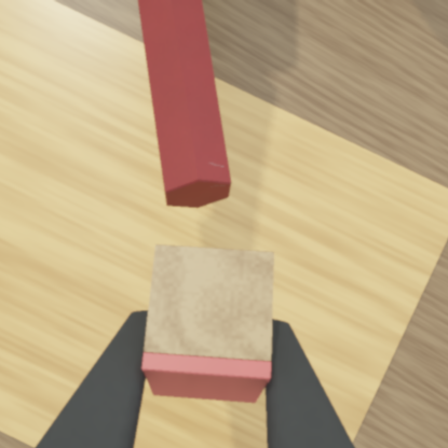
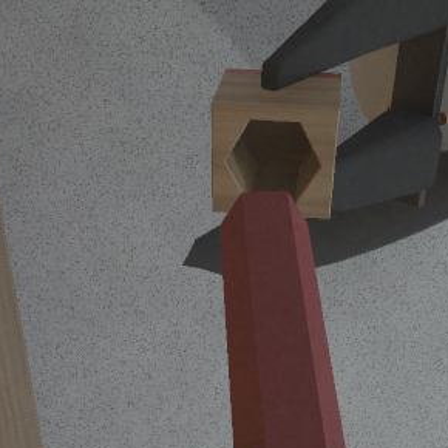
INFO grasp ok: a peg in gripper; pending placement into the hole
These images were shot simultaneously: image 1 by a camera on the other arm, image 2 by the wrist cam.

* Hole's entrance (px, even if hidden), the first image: [212, 273]
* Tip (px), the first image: [198, 195]
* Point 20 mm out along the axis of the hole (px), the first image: [217, 211]
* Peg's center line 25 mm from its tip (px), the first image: [186, 119]
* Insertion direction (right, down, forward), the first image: [-0.08, 0.94, -0.32]
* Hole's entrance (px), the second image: [272, 163]
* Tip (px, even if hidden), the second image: [263, 223]
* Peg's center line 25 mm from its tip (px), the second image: [270, 288]
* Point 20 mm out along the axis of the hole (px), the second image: [266, 192]
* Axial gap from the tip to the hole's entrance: 25.2 mm
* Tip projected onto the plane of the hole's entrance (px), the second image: [271, 185]
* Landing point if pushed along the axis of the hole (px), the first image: [191, 271]
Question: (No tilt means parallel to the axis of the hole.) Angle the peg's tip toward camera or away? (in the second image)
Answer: away
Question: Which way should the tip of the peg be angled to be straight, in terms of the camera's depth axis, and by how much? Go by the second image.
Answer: Away from the camera, 11°
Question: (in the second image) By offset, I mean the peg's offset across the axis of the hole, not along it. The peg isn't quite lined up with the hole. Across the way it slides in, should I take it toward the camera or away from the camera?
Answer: toward
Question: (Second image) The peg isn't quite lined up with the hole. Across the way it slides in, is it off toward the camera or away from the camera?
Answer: away
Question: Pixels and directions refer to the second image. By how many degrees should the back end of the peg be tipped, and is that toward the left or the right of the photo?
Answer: 11°, toward the left.
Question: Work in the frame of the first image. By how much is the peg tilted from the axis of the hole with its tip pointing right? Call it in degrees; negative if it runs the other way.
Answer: 12
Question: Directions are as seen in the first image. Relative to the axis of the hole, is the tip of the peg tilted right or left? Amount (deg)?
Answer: 12 degrees right
